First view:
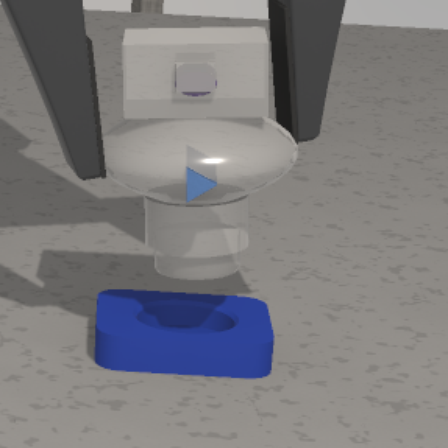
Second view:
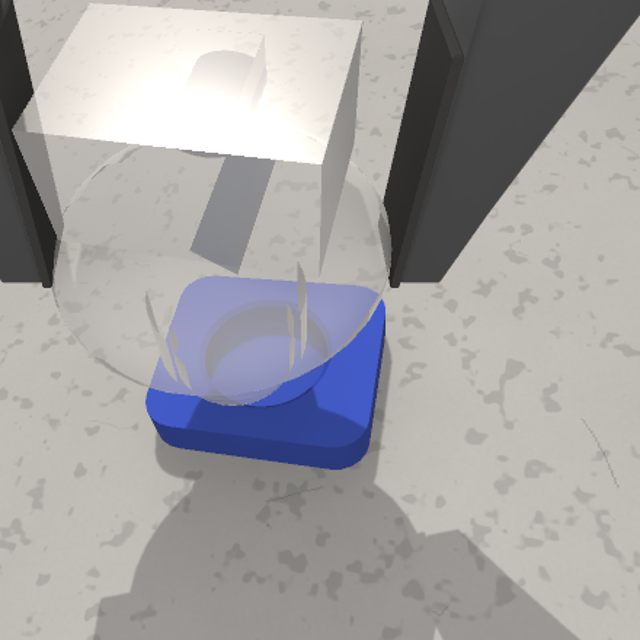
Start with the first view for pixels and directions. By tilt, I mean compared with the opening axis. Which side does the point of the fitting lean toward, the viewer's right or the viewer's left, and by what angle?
The viewer's right, 5°

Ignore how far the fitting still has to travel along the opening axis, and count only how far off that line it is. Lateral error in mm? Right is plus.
2 mm

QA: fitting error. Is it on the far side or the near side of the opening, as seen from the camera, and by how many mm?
Far side, 9 mm

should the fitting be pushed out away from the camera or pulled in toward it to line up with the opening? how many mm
pulled in toward the camera, 9 mm

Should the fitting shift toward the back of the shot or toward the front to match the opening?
Toward the front
